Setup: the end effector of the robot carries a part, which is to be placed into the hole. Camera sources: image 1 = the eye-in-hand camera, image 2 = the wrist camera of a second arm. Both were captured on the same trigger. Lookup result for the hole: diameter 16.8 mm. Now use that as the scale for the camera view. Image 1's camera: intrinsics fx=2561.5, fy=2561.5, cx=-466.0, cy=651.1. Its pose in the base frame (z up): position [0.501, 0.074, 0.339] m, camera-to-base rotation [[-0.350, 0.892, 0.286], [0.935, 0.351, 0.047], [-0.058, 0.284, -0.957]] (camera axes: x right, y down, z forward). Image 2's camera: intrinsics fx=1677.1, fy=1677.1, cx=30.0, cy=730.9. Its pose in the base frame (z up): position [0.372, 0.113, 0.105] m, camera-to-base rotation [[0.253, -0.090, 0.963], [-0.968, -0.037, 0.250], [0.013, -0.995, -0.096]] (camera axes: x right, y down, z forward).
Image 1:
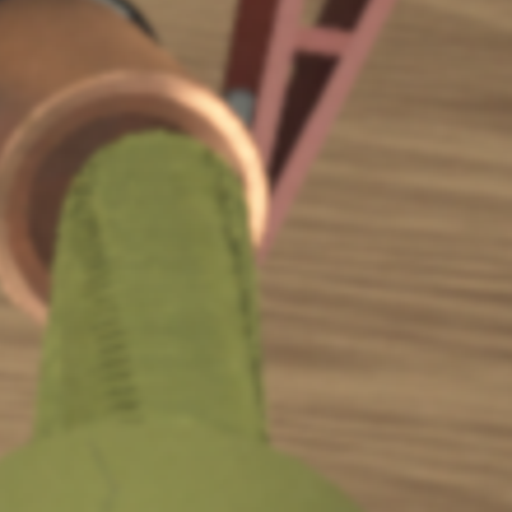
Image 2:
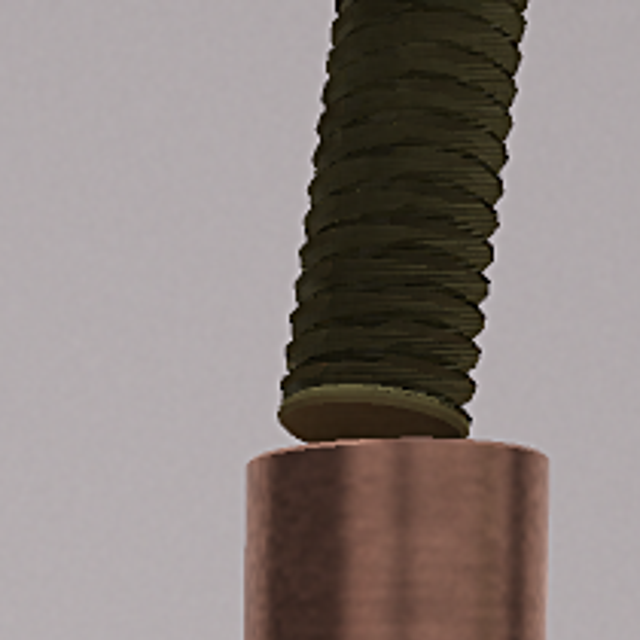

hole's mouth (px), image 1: [127, 213]
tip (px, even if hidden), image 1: [155, 219]
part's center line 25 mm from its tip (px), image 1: [152, 318]
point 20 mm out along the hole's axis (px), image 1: [165, 264]
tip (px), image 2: [371, 431]
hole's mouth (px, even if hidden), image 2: [395, 460]
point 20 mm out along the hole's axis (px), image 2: [399, 213]
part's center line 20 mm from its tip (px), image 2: [403, 197]
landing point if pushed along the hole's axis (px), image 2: [370, 460]
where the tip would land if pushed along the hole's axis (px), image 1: [151, 214]

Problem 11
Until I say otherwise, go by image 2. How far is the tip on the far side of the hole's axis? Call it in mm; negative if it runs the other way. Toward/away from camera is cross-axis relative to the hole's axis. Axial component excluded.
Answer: -0.6

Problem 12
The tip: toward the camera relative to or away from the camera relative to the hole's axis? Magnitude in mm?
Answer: 0.6 mm toward

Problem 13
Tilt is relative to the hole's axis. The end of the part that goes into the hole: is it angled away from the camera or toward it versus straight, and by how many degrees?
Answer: Toward the camera, 9°

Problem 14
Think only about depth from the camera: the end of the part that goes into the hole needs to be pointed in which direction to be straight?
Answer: Away from the camera

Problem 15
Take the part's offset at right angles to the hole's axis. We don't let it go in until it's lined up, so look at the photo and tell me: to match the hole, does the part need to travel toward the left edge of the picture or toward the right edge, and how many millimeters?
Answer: Toward the right edge, 1.9 mm

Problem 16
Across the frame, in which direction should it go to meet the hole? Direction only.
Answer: right

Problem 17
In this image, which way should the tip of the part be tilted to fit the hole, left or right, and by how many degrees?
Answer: Right, 7 degrees

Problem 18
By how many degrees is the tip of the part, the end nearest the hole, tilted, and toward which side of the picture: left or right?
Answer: 7° to the left

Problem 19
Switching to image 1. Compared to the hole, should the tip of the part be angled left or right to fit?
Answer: Left.

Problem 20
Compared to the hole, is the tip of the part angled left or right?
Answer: Right.
